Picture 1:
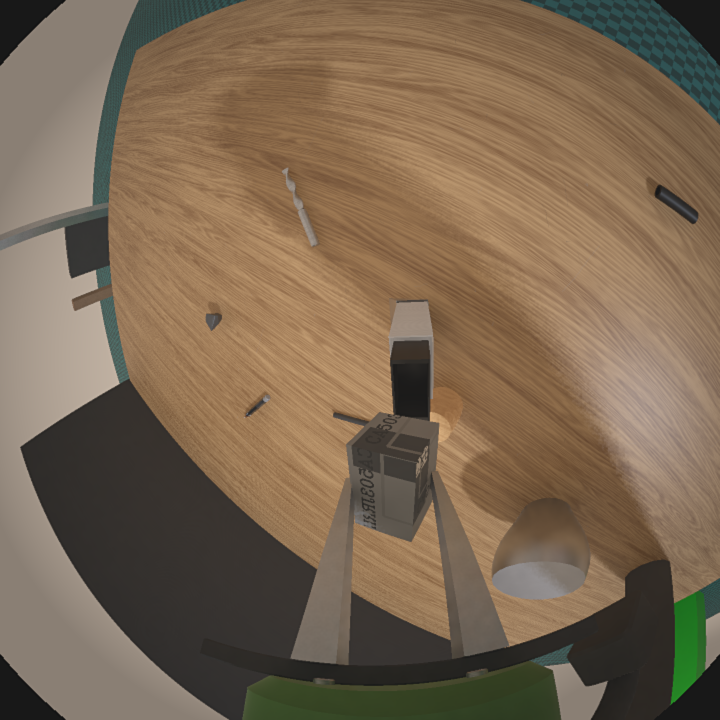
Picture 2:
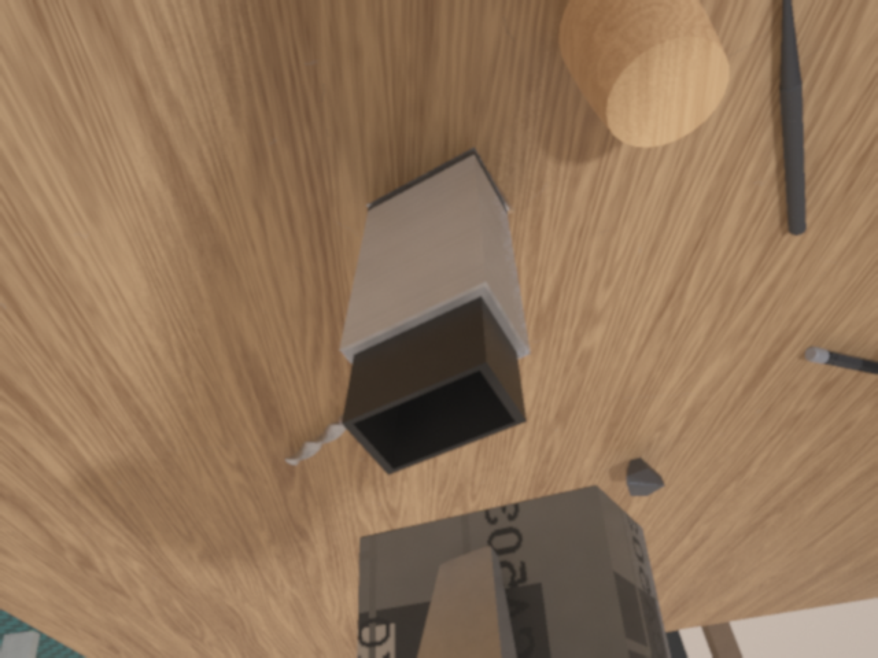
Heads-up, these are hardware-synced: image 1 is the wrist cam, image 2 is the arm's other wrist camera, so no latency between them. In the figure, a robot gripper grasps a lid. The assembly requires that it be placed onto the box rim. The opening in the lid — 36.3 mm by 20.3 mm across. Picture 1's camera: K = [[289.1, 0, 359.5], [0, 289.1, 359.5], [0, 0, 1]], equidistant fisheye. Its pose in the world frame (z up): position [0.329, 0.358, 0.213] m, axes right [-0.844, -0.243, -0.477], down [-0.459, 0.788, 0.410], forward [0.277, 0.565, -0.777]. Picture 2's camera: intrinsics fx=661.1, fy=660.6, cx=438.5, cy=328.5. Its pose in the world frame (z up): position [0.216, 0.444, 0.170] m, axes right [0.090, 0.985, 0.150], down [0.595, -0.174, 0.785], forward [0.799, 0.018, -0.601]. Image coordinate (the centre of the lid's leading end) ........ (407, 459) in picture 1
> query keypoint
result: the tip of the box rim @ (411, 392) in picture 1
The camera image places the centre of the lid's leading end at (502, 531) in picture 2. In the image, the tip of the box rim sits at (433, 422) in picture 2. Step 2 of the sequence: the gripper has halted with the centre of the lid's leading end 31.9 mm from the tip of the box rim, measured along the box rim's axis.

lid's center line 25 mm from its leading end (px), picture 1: (381, 497)
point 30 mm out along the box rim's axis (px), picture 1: (409, 431)
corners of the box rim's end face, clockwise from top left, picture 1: (389, 359), (430, 359), (430, 420), (393, 420)
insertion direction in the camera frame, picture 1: [0.18, -0.42, 0.89]
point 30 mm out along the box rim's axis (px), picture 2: (431, 543)
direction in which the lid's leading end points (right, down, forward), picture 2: [-0.05, -0.83, 0.55]
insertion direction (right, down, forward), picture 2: [0.01, -0.59, 0.80]
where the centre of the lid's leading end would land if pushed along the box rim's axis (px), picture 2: (491, 401)
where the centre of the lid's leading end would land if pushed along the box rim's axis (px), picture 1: (410, 414)

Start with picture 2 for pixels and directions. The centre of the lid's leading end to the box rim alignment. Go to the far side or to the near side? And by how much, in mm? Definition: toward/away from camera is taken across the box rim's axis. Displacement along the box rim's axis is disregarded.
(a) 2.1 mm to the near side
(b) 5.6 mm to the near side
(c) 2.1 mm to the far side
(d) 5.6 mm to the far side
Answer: d

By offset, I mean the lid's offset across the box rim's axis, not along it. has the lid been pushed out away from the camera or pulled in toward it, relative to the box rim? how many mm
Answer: pulled in toward the camera, 5.6 mm

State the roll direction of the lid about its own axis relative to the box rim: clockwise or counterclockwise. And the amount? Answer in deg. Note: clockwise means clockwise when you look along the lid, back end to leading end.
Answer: 0°

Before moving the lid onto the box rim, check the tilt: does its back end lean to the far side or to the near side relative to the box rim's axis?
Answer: far side

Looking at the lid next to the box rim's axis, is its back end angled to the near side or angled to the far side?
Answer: far side

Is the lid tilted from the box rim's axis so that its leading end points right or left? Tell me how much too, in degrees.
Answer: left, 2°

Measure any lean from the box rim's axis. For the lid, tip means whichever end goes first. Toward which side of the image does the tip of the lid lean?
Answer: Left

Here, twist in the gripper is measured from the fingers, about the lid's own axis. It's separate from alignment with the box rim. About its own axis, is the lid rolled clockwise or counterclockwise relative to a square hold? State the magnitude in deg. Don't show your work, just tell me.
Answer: clockwise, 3°

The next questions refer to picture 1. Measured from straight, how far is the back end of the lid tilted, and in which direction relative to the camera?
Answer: 6°, toward the camera

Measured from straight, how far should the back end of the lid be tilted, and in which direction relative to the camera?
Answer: 6°, away from the camera

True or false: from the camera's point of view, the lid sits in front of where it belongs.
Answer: False

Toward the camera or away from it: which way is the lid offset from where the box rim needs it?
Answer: Away
